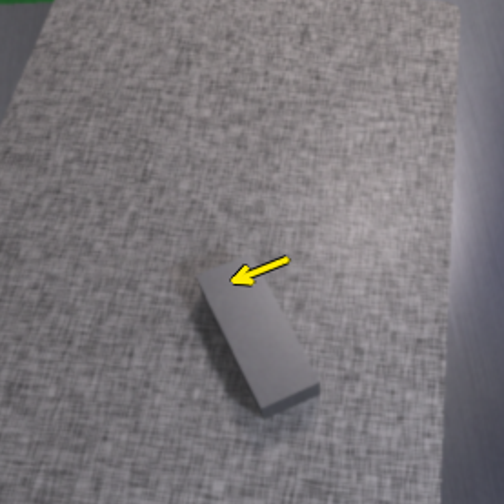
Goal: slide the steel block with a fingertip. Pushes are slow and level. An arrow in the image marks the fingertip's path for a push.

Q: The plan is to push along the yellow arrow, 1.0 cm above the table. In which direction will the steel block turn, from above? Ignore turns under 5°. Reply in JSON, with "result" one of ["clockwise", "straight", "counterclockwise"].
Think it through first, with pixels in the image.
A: The push goes from [286, 259] to [235, 280].
In the image, it goes mostly left.
The center of mass is at [257, 334].
The push's line passes above the center of mass.
Pushing left, above the center of mass, turns it counterclockwise.
Answer: {"result": "counterclockwise"}
